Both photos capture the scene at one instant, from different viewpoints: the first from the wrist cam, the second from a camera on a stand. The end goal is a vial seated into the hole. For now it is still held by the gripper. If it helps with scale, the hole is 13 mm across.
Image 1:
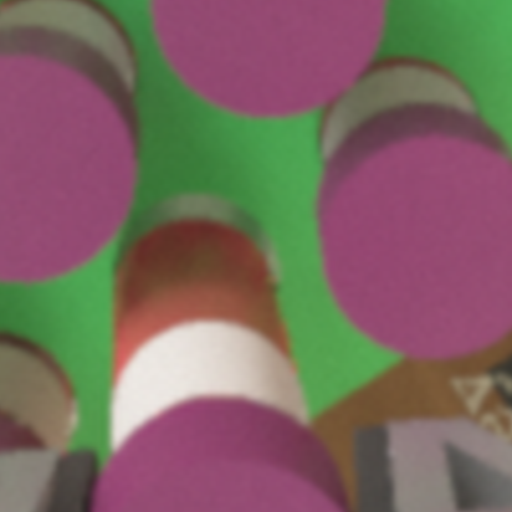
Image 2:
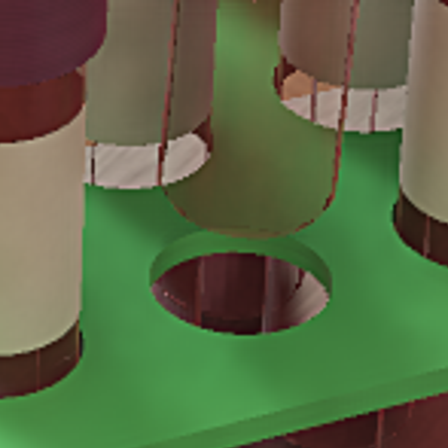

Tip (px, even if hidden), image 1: [195, 294]
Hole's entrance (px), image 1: [195, 275]
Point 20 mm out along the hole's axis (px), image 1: [193, 340]
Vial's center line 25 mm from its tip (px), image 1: [205, 381]
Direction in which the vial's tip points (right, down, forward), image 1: [-0.10, -0.27, 0.96]
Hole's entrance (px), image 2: [240, 280]
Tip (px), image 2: [246, 192]
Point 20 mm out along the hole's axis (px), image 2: [255, 32]
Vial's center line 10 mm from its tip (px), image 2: [259, 67]
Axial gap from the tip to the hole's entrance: 7.2 mm
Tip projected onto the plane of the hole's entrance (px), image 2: [241, 278]
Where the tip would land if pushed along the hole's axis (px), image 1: [195, 272]
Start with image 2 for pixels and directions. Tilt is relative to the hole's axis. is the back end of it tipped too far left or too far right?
right
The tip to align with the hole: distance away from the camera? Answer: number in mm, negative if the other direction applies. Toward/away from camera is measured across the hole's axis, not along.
-0.2
